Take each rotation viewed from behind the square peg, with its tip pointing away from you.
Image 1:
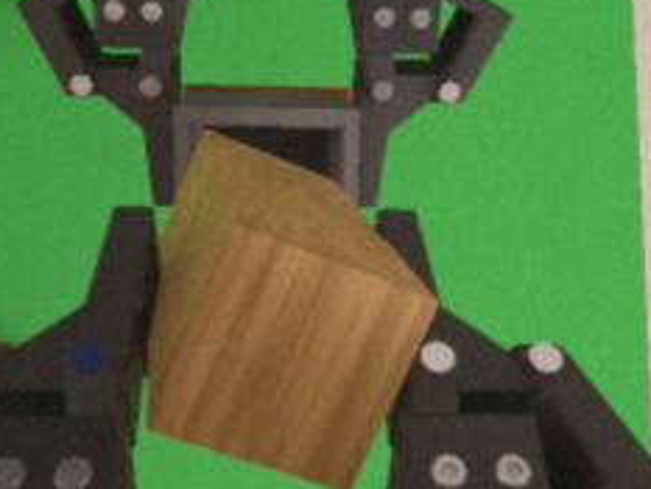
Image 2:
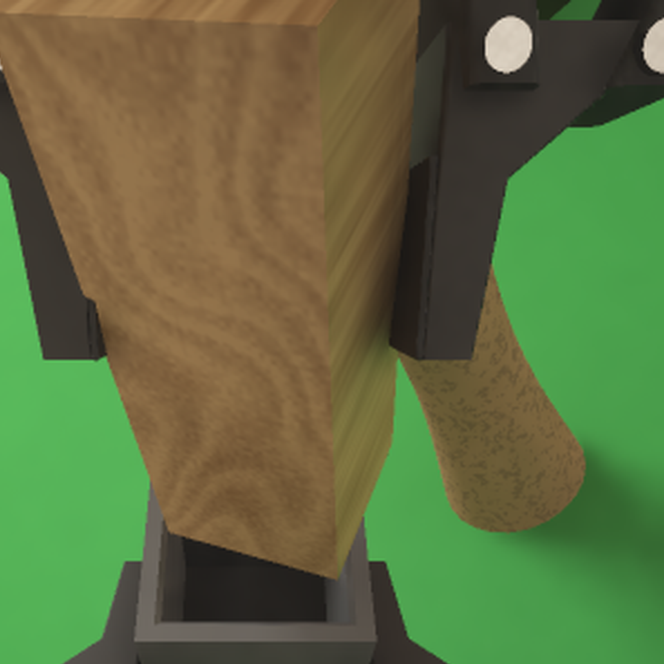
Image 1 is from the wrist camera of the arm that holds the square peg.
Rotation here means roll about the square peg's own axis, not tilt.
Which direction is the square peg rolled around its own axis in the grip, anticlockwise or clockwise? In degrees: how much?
Clockwise, 22°
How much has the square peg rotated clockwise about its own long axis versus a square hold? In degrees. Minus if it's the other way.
22
